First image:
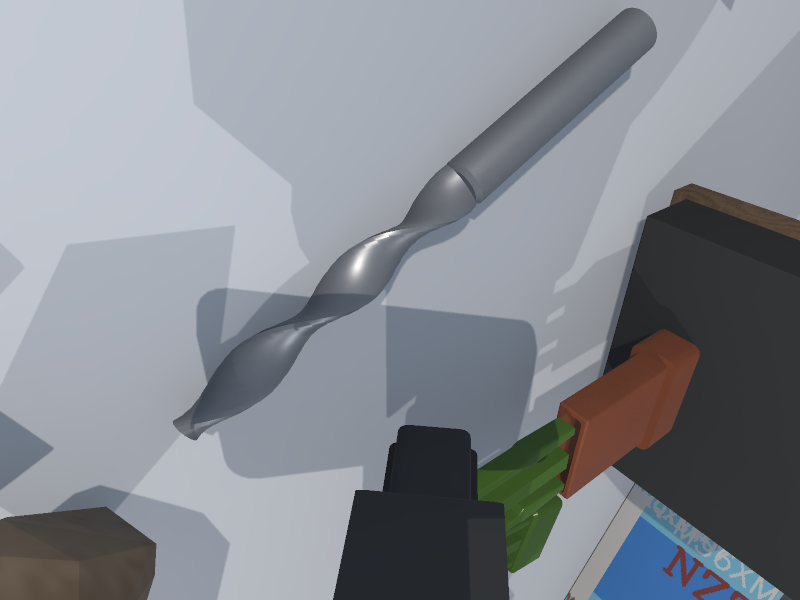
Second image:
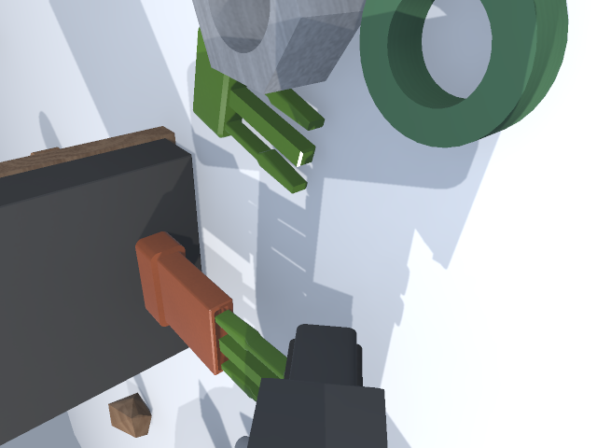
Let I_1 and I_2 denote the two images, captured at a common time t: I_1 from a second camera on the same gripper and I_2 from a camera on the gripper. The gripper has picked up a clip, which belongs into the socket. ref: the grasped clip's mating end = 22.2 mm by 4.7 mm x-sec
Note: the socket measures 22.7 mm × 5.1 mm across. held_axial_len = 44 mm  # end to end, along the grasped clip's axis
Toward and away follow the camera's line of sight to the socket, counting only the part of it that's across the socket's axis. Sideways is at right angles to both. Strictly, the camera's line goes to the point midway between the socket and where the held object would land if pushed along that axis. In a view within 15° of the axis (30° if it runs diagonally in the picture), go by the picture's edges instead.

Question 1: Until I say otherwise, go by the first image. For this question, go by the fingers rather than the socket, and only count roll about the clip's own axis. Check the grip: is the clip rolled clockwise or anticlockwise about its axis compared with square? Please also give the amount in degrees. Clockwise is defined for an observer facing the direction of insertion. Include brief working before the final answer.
Across its tip, its midline runs from (553,447) to (569,460)
Square in the fingers, that would run from (553,447) to (569,460)
So it's rolled about 0°
Answer: 0°
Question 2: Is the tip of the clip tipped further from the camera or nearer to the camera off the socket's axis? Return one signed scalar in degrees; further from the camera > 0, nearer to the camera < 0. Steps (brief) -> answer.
If it were straight, the clip would be seen about 52° from end-on
It's seen about 55° from end-on
Its tail end leans 55 - 52 = 3° further from the camera, so its tip points nearer to the camera
Answer: -3
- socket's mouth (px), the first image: (562,453)
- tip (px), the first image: (561,454)
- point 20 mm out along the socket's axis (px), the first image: (500,497)
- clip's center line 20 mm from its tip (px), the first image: (495,499)
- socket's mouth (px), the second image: (224,339)
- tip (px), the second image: (225,340)
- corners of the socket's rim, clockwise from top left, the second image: (213,312), (229,304), (233,363), (218,371)
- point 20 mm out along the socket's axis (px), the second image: (267,382)
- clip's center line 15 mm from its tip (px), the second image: (258,369)
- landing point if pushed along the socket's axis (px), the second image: (224,339)
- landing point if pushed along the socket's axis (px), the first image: (562,452)
